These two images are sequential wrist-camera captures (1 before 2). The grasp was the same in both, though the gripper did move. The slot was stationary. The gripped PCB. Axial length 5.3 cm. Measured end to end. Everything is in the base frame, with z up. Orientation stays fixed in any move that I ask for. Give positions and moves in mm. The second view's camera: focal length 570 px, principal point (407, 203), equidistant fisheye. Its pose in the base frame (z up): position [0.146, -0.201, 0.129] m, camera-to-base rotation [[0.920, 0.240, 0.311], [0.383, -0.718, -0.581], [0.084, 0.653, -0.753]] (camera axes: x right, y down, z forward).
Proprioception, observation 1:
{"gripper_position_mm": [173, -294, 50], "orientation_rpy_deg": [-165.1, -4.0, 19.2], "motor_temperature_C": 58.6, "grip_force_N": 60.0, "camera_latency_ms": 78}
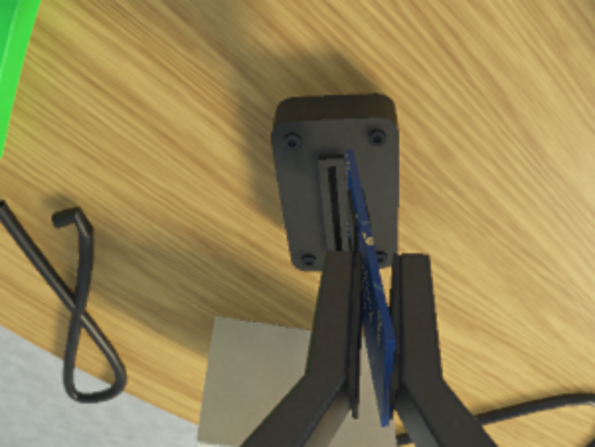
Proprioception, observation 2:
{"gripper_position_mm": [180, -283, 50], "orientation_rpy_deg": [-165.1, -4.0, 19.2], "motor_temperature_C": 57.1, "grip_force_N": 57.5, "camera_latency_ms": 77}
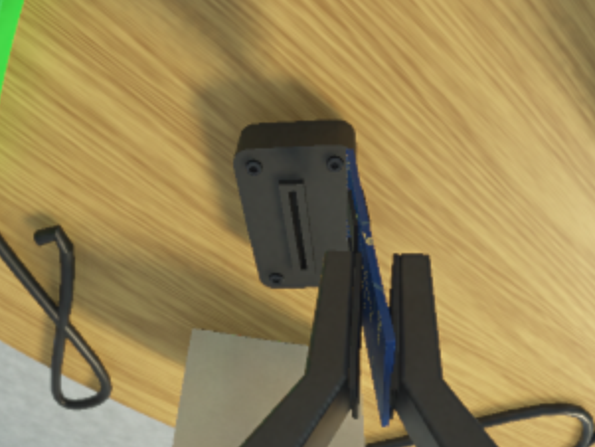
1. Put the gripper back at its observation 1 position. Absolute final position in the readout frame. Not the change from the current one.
[173, -294, 50]
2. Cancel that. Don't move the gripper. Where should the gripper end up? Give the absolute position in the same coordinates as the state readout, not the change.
[180, -283, 50]
